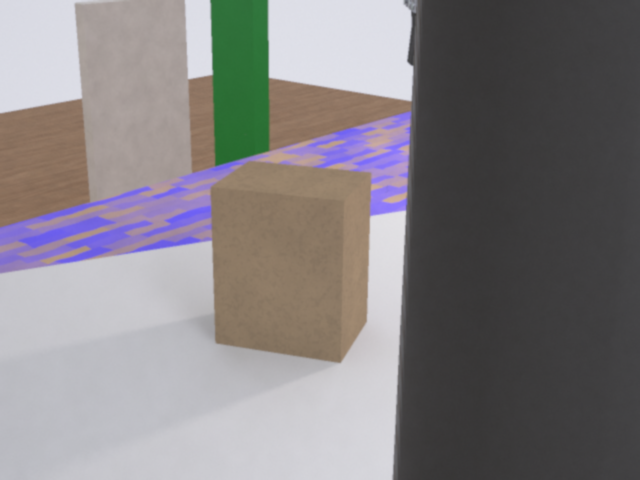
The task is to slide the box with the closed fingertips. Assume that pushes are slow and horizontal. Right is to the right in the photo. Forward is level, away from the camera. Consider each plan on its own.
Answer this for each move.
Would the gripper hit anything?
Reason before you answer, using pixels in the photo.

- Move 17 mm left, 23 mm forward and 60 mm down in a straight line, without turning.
Path of the gripper's tip: [420, 64] to [381, 161]
Height above the table: 156 mm to 96 mm
Nothing is in the way.
Answer: No

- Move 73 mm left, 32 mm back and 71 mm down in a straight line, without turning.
Path of the gripper's tip: [420, 64] to [283, 208]
Height above the table: 156 mm to 84 mm
After 94 mm, a finger hits the box at [312, 190].
Answer: Yes

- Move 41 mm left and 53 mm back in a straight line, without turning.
Path of the gripper's tip: [420, 64] to [347, 82]
Height above the table: 156 mm to 156 mm
Nothing is in the way.
Answer: No
